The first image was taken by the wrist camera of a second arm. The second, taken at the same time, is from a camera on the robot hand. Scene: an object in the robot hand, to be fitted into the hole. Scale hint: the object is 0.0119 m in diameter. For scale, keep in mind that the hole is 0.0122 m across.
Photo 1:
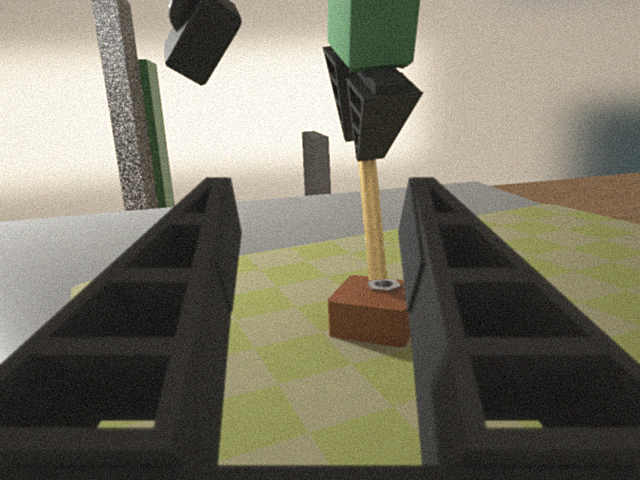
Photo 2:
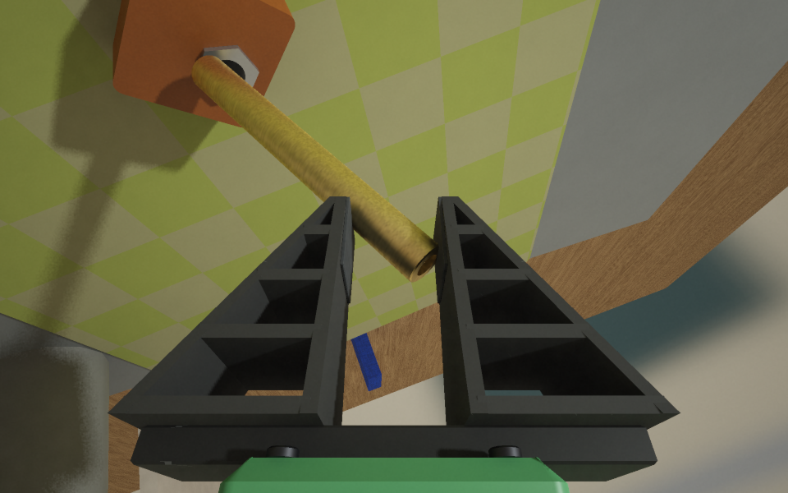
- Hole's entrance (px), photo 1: x=384, y=283
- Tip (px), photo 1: x=378, y=279
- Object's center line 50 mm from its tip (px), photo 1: x=371, y=202
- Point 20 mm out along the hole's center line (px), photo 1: x=383, y=254
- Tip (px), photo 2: x=208, y=72
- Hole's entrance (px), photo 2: x=227, y=75
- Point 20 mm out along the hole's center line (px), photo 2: x=236, y=108
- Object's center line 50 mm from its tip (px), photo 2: x=298, y=151
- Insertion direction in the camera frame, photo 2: [-0.36, -0.77, 0.52]
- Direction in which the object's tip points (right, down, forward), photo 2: [-0.70, -0.62, 0.35]
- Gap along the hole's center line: 5.7 mm
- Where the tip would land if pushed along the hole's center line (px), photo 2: x=206, y=63
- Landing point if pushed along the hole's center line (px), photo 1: x=378, y=287
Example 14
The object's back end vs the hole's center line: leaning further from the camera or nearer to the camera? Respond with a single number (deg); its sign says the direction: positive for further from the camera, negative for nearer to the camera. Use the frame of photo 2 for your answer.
0
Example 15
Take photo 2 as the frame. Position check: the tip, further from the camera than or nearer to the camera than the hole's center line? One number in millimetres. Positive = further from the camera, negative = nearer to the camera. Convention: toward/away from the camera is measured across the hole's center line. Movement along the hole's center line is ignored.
-5.2
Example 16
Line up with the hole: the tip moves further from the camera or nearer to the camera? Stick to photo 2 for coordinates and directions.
Further
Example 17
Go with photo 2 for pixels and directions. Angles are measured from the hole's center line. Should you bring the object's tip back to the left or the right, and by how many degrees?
The right, 24°
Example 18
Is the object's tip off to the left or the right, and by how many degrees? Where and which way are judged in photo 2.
The left, 24°
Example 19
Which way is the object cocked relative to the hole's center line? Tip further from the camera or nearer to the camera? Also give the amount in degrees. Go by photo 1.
Nearer, 23°
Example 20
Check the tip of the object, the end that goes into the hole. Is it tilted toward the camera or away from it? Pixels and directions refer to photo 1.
Toward the camera
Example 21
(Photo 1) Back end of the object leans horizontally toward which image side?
Left
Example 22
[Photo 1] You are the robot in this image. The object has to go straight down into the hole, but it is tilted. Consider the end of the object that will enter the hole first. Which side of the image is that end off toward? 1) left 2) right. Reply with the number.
2
